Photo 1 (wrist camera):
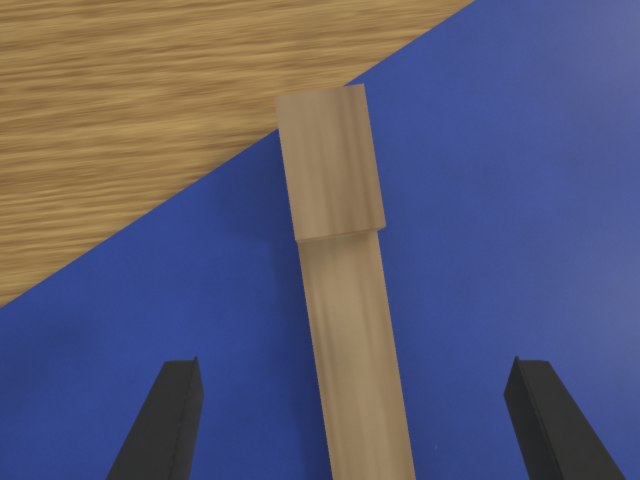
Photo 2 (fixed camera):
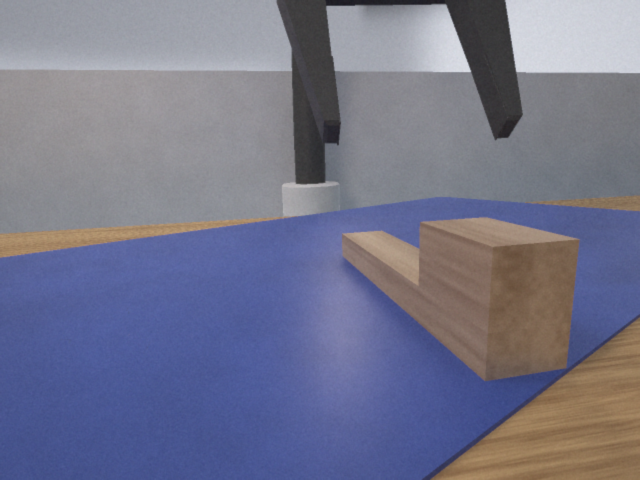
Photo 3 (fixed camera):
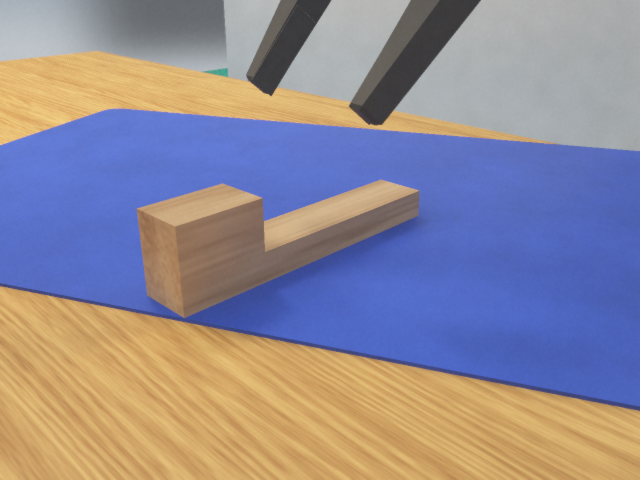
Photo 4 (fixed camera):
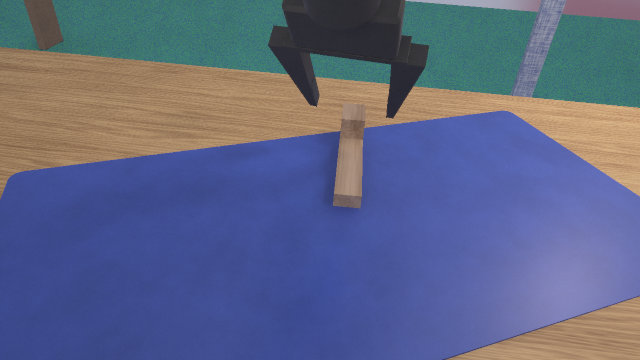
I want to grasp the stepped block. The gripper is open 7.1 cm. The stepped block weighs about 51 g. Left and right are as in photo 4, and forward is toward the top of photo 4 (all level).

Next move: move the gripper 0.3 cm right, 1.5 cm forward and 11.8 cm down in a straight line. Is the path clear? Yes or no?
No
